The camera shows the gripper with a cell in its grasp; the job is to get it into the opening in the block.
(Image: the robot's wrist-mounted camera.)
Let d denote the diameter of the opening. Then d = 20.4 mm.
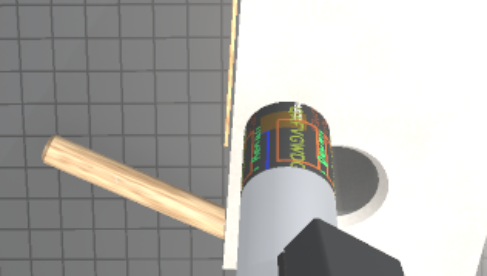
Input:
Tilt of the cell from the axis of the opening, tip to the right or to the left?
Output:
right
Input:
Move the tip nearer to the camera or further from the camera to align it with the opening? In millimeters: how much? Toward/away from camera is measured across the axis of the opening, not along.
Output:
further, 16.2 mm
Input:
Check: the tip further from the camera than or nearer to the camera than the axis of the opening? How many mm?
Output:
nearer, 16.2 mm
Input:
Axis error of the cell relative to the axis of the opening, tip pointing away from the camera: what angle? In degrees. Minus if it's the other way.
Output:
-2
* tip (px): [287, 134]
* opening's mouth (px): [333, 188]
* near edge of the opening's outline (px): [331, 152]
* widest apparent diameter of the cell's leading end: 86 px
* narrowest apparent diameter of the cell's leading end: 66 px
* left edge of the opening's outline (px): [288, 191]
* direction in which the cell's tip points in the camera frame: [0.06, -0.54, 0.84]
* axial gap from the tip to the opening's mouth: 0.5 mm
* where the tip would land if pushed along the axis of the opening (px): [286, 133]
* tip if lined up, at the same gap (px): [333, 189]
